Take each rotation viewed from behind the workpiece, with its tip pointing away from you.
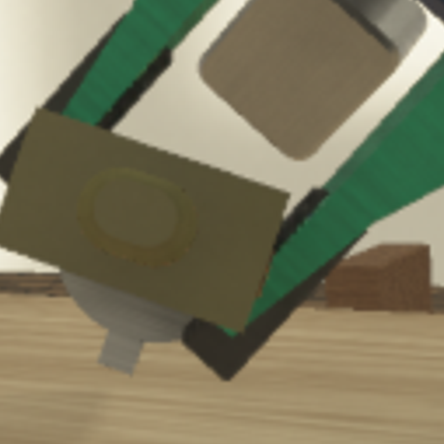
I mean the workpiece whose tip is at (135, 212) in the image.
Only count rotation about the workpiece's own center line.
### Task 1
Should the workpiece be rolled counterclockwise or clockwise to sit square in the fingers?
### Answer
Counterclockwise
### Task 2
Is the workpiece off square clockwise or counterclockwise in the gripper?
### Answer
Clockwise
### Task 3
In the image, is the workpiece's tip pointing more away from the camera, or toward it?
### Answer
Toward
